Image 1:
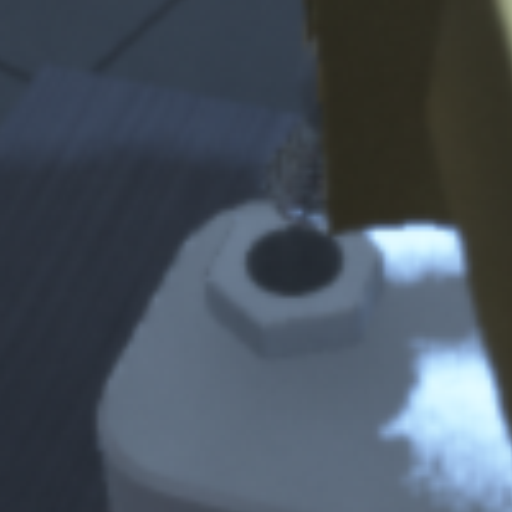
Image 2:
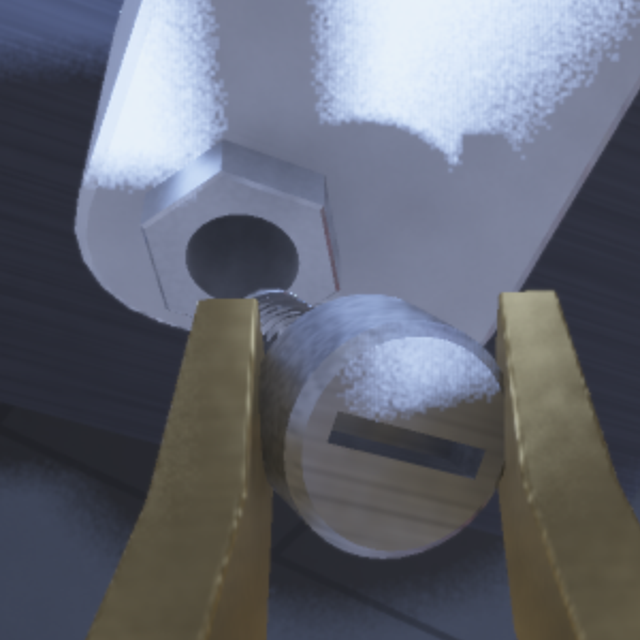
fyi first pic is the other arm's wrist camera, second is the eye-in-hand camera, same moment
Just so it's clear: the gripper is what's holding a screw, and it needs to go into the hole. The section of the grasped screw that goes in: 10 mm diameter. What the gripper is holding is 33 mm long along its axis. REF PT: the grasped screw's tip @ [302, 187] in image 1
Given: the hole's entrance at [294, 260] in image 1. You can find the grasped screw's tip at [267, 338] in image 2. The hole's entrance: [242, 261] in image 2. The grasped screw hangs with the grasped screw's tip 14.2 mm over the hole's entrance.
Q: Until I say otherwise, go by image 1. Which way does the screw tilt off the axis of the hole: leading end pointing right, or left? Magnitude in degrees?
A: 22° left

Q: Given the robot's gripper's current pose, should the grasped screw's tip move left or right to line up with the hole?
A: Left

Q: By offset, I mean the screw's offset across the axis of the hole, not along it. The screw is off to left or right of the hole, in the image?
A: Right

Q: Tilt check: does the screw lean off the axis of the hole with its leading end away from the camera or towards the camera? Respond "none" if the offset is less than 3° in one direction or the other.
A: Away

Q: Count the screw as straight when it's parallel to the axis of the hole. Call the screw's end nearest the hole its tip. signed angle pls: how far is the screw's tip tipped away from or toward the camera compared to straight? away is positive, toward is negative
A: +23°

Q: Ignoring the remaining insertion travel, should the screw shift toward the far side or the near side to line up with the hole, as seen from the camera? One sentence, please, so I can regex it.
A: It should shift toward the far side.

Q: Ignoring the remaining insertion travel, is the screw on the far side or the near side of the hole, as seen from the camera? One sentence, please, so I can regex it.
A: It is on the near side.
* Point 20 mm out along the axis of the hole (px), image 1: [285, 130]
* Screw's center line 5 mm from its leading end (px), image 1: [319, 169]
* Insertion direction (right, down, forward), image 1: [0.08, 0.72, 0.69]
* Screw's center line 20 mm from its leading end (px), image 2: [344, 397]
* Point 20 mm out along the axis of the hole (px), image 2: [233, 391]
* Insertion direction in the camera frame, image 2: [-0.09, -0.71, 0.70]
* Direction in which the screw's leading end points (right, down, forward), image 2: [-0.46, -0.33, 0.82]
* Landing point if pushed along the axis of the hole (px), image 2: [271, 249]
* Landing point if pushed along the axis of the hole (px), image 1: [308, 278]
